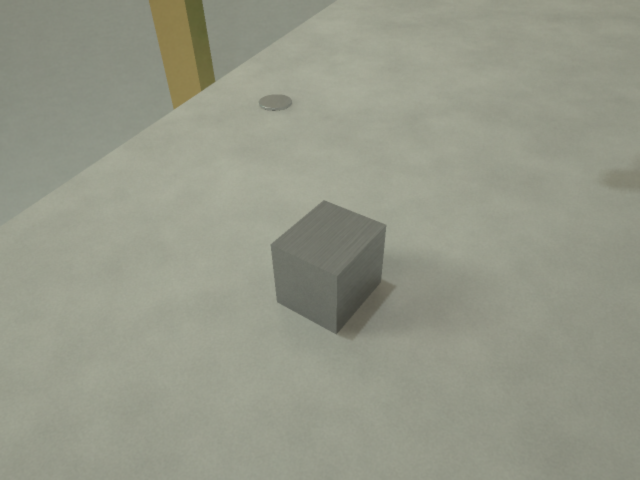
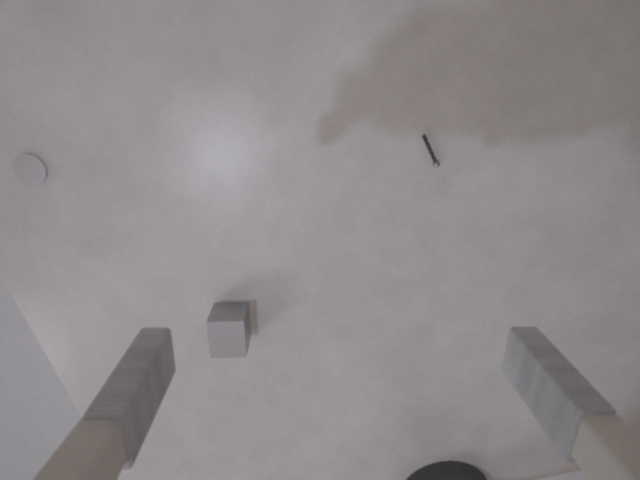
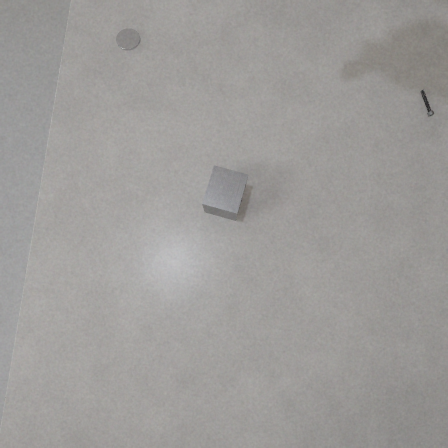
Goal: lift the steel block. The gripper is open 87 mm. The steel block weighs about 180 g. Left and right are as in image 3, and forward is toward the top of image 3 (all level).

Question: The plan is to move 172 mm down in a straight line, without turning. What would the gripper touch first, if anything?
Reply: Nothing
